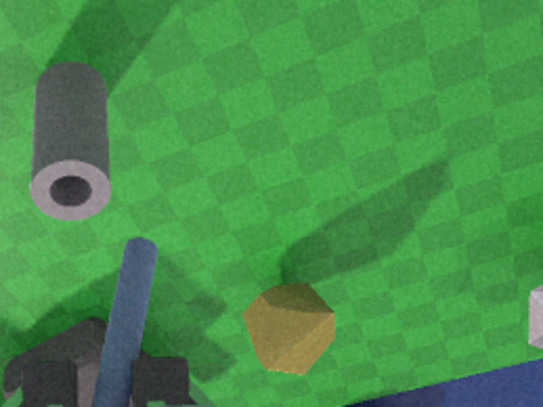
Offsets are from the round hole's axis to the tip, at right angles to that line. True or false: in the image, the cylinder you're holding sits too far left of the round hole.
False
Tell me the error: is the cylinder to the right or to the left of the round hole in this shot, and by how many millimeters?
To the right, 12.4 millimeters
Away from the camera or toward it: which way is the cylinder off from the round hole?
away
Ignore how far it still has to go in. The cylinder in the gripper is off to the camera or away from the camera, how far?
Away from the camera, 12.2 mm.
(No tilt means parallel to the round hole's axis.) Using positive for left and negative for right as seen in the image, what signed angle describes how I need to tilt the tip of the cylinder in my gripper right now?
11°
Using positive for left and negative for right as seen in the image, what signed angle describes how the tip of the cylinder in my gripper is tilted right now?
-11°
